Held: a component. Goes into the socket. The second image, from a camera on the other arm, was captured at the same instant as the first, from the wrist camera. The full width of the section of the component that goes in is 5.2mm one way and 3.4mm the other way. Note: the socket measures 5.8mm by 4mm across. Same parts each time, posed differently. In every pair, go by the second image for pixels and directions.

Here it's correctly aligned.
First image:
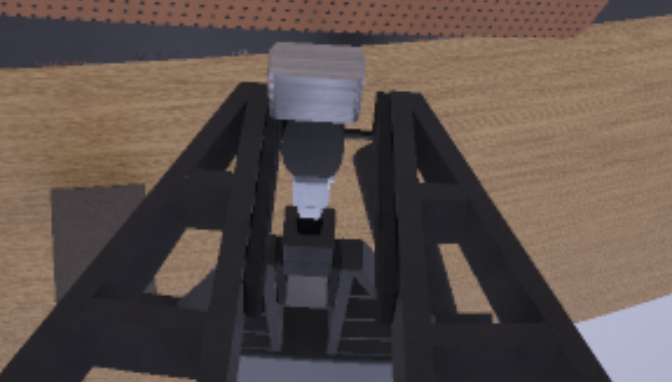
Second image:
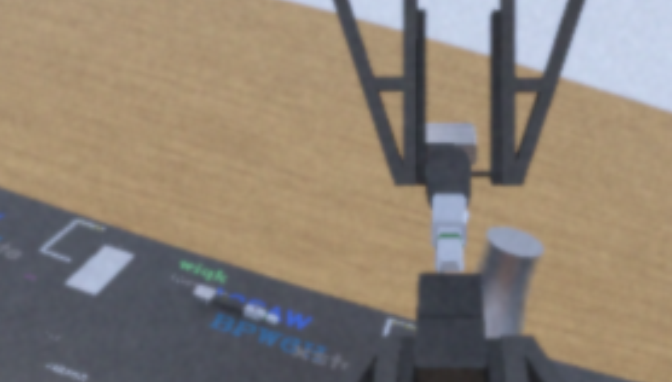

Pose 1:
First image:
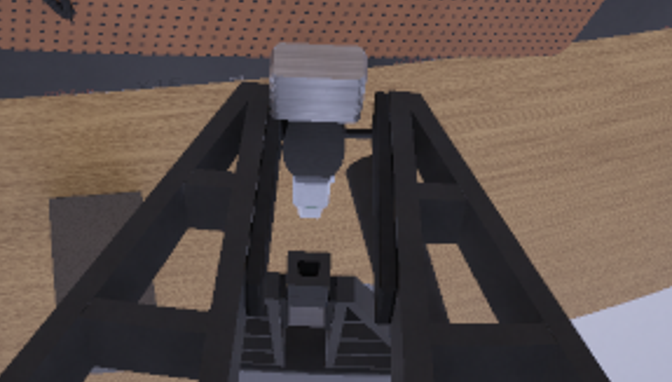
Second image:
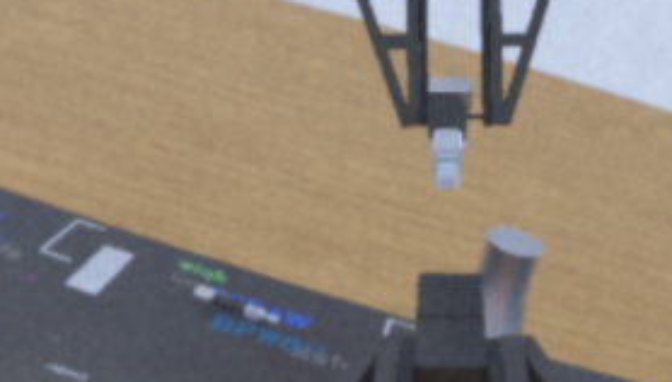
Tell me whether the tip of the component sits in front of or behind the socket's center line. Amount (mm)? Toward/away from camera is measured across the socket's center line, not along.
0.0 mm
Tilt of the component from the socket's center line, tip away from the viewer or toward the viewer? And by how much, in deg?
0.0°
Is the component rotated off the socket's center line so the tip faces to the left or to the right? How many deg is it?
Left, 0.3°
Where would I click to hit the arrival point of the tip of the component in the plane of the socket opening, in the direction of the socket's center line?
(448, 294)
